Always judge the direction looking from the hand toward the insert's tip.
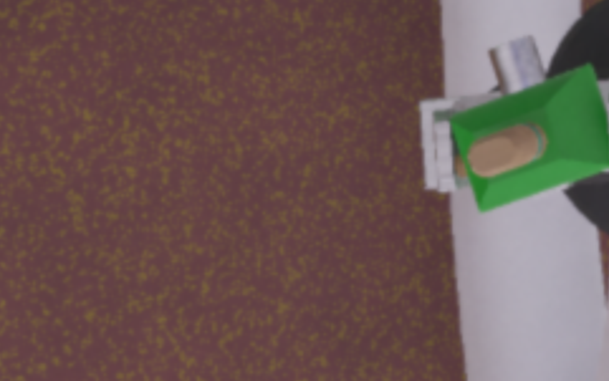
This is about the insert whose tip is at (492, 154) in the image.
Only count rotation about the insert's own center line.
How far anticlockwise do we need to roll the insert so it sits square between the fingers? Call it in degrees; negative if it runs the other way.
+13.3
